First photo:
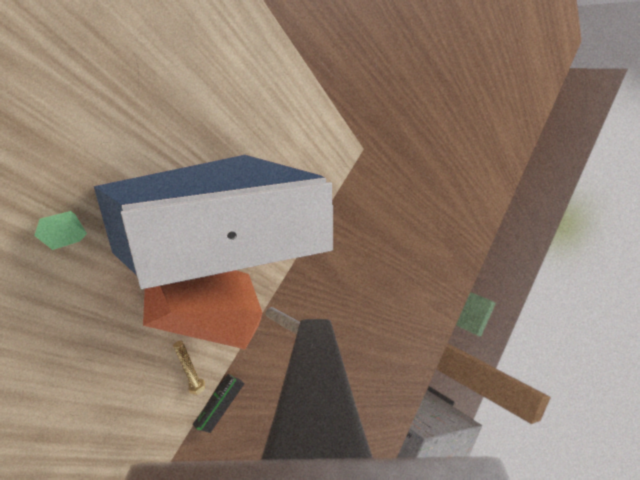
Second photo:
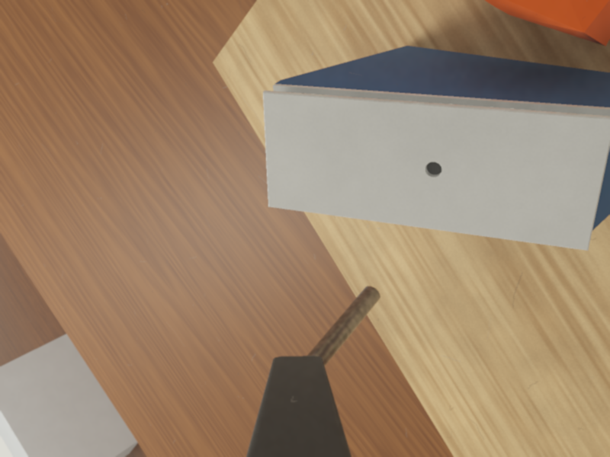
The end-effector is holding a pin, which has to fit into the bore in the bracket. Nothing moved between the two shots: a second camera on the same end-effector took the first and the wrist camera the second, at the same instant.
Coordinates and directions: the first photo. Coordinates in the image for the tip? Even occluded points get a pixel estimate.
(269, 312)
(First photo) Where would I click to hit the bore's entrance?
(231, 235)
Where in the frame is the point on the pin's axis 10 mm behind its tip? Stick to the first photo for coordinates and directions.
(283, 319)
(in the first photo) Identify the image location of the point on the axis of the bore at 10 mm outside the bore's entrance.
(235, 243)
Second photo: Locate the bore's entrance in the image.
(433, 169)
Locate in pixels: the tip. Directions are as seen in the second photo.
(373, 291)
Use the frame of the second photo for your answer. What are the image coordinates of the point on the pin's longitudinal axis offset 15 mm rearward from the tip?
(338, 333)
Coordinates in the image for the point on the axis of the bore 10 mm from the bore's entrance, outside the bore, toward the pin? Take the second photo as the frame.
(428, 180)
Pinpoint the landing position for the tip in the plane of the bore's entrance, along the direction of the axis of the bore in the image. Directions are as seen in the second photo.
(432, 171)
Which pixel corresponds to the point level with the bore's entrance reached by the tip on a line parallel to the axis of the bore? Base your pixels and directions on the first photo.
(232, 234)
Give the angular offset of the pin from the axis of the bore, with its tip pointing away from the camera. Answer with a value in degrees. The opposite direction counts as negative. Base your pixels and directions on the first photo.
+7
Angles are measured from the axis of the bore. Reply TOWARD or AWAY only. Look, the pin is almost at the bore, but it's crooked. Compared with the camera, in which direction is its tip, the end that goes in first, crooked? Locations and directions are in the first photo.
AWAY
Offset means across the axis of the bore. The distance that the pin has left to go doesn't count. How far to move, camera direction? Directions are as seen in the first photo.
0.6 mm away from the camera.
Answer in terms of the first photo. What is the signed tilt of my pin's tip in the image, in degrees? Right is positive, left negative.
-19°
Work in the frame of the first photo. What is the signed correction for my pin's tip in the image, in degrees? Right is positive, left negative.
19°
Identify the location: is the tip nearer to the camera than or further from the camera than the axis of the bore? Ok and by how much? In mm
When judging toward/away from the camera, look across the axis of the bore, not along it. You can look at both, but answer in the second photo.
0.8 mm further
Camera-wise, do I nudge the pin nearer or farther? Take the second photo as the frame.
nearer
